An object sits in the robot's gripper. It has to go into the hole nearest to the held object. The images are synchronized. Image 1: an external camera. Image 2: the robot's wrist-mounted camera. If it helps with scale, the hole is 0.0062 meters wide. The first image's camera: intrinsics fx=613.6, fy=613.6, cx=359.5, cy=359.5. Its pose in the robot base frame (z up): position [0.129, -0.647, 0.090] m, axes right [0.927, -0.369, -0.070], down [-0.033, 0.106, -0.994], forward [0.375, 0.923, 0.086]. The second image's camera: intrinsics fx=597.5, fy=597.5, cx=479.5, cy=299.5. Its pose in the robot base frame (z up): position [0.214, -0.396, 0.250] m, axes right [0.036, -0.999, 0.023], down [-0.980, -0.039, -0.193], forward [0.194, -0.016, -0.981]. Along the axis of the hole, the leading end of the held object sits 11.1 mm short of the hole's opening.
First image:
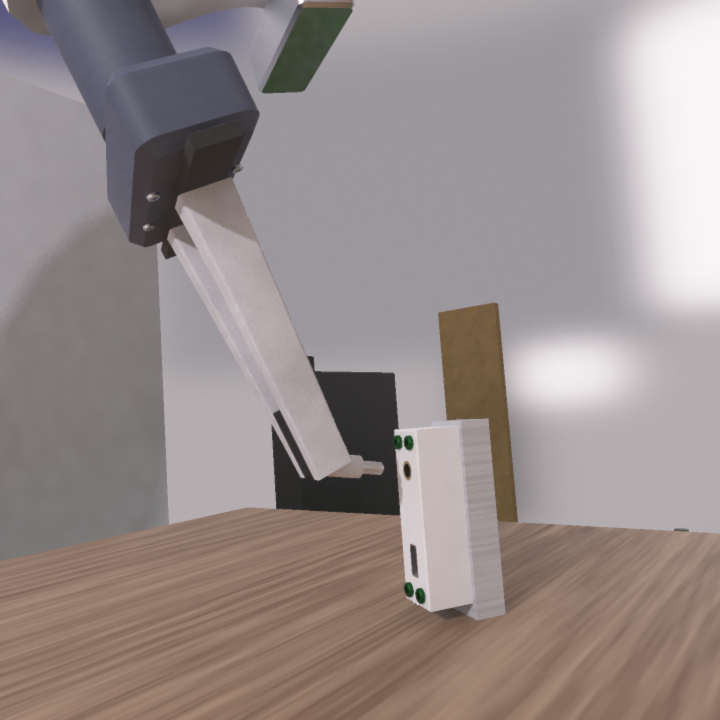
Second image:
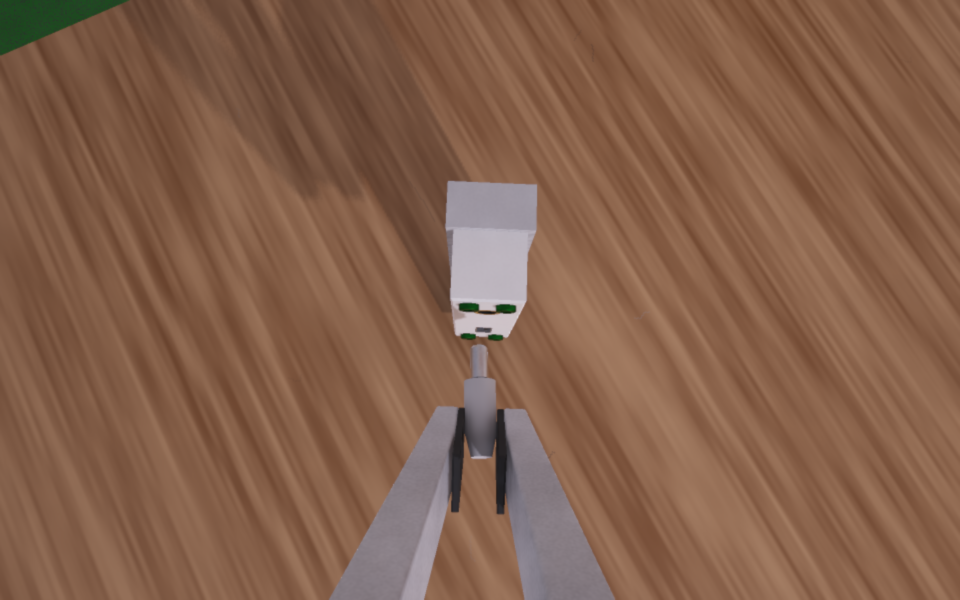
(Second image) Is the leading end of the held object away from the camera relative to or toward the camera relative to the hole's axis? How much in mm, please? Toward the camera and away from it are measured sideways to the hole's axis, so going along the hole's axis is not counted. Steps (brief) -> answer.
The second image: tip at (478, 346), hole at (487, 312)
The first image: tip at (381, 468), hole at (407, 470)
Let g be the gap along the axis, d the offset away from the second image's camera, and s the offset to the right in the second image
s ≈ -2.2 mm
In the second image it looks 10.6 mm out along the axis: 0.98 g + 0.17 d = 10.6
In the first image it looks -2.1 mm across the axis (down is positive): 1.0 d + 0.08 s = -2.1
Solving: g = 11.2 mm, d = -1.9 mm
So: Toward, 1.9 mm
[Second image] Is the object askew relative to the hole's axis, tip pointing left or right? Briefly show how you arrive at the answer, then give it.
Tip at (478, 346)
30 mm back along its center line: (481, 445)
If it were straight, that would be at (475, 445)
The difference has a component of 6.1 px right
At about 3.38 px/mm, that's 6.1 / 3.38 = 1.8 mm
Its tail end leans asin(1.8 / 30) = 3° that way, so its tip points left
So: Left
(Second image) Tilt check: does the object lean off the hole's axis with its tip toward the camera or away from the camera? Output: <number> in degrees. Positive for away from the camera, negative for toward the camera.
9
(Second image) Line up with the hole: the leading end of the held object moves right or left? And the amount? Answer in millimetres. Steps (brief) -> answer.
Tip at (478, 346), hole at (487, 312)
Gap along the axis ≈ 11.1 mm
Pushed straight in, it lands at (479, 311)
Its miss has a component of 7.1 px left
Scale that way ≈ 3.18 px/mm
Offset = 7.1 / 3.18 = 2.2 mm
So: Right, 2.2 mm
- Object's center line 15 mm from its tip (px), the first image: (350, 466)
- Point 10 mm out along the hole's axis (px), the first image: (386, 473)
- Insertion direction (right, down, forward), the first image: [0.93, -0.03, 0.37]
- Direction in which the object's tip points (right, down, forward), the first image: [0.90, 0.14, 0.41]
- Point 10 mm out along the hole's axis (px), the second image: (485, 343)
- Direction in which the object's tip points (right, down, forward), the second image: [-0.03, -0.94, 0.35]
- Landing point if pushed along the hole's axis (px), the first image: (404, 466)
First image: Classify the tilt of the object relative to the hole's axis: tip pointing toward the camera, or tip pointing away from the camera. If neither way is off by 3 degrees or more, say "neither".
Away
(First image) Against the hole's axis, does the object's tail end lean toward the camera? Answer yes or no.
Yes
